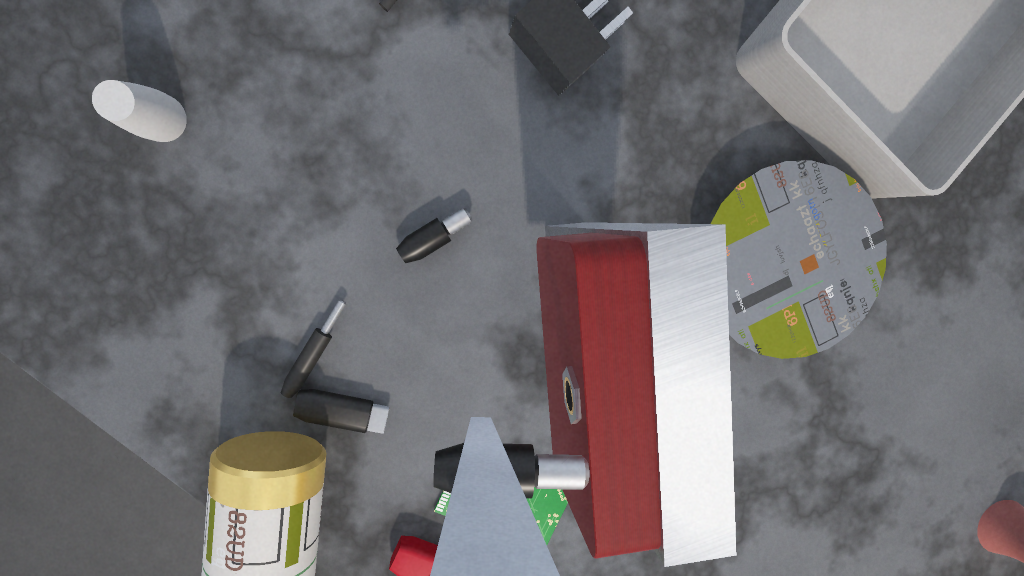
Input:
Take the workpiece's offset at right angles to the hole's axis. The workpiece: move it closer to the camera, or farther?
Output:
Farther
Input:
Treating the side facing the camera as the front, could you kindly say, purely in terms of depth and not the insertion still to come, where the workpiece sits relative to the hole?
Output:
In front of it
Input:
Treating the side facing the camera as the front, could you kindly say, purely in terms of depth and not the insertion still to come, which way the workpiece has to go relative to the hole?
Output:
Toward the back
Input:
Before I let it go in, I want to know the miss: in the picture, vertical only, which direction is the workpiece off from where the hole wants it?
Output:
Down
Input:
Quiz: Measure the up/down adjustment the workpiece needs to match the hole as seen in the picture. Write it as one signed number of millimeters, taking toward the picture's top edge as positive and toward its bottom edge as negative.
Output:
+20.1 mm
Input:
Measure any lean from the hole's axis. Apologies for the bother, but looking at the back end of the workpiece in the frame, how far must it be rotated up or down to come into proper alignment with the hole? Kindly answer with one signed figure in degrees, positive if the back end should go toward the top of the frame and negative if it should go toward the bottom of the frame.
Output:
-9°
